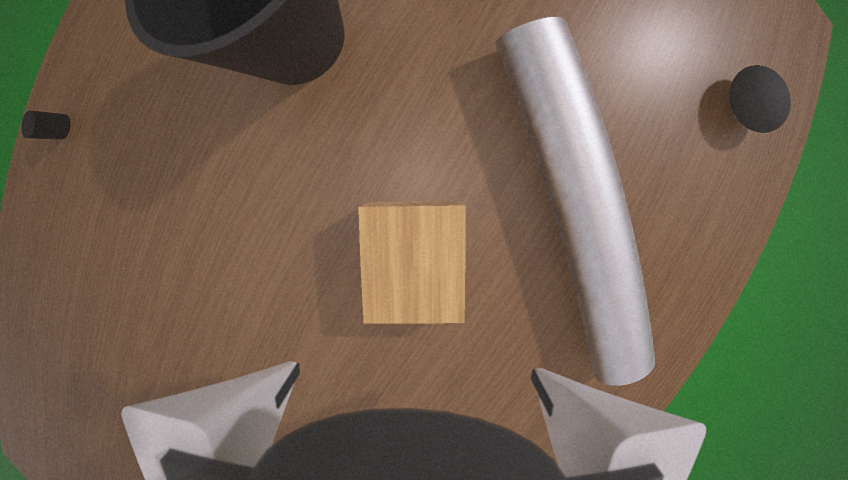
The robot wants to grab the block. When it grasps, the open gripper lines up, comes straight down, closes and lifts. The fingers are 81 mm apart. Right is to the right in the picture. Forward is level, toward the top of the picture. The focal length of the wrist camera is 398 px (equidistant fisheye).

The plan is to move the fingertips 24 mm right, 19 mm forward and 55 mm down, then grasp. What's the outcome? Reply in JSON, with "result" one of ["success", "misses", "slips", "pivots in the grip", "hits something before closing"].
{"result": "hits something before closing"}
